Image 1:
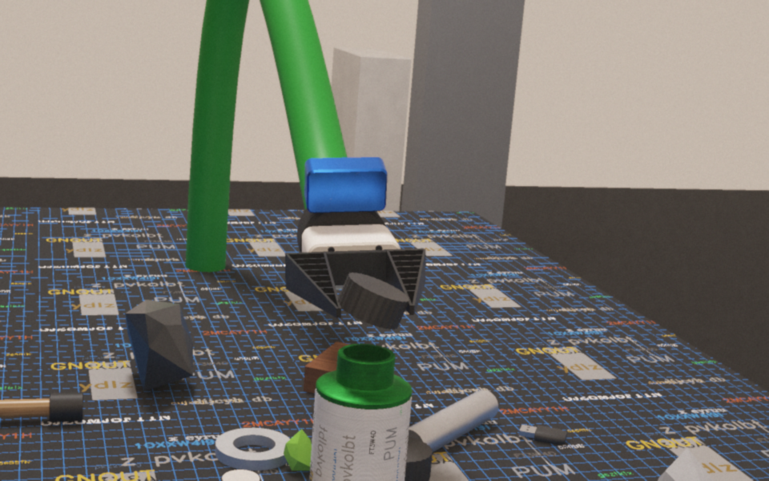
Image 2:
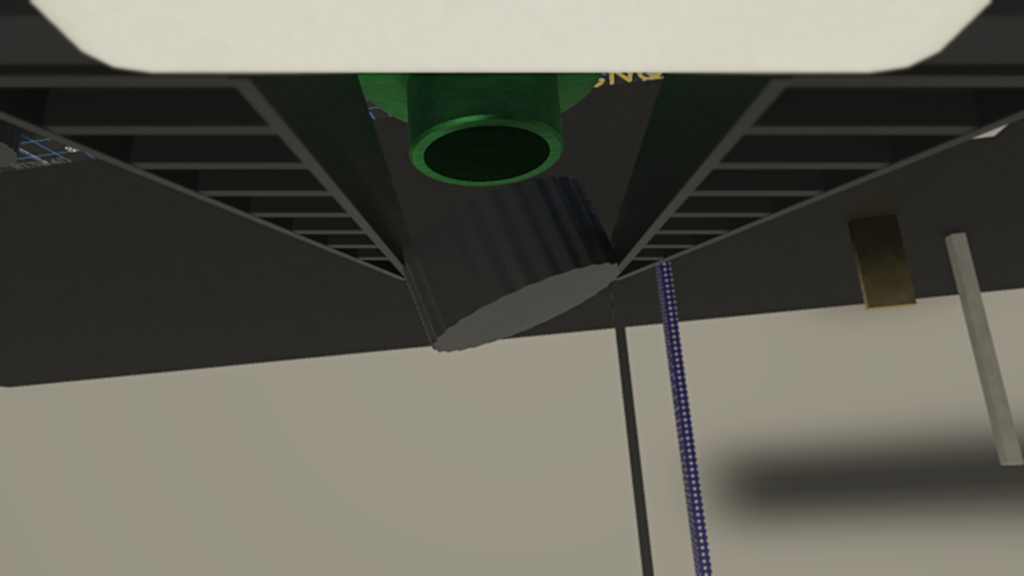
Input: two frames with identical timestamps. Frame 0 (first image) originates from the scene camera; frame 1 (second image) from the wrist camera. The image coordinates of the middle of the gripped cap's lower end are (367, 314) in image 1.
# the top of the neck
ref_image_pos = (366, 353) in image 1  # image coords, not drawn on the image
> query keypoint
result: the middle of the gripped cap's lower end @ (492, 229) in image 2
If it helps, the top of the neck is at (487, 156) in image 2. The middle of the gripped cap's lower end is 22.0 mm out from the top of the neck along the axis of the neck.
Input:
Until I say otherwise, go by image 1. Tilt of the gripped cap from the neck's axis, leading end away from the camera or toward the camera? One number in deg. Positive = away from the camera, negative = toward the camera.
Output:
-3
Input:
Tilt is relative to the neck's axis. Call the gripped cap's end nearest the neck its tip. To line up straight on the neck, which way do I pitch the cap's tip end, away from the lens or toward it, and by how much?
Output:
Away from the lens, 3°
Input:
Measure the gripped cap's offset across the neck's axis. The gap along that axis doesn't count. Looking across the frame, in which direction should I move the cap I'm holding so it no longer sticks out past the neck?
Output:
To the right.
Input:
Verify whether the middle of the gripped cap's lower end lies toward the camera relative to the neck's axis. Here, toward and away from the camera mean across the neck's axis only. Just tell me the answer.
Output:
no
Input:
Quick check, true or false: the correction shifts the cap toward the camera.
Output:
True
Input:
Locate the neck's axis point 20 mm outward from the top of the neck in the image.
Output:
(369, 322)
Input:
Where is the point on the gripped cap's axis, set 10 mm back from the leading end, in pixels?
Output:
(373, 300)
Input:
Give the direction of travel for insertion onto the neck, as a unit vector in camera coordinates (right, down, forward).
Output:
[-0.08, 0.97, 0.23]
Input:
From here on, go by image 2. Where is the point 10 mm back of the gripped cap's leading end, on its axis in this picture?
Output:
(511, 270)
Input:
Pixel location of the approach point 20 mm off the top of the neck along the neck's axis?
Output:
(492, 236)
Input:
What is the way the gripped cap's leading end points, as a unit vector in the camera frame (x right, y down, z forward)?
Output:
[-0.39, -0.89, 0.23]
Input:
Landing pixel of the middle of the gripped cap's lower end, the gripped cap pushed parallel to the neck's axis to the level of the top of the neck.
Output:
(486, 134)
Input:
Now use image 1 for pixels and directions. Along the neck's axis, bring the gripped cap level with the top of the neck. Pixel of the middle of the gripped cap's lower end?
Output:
(364, 347)
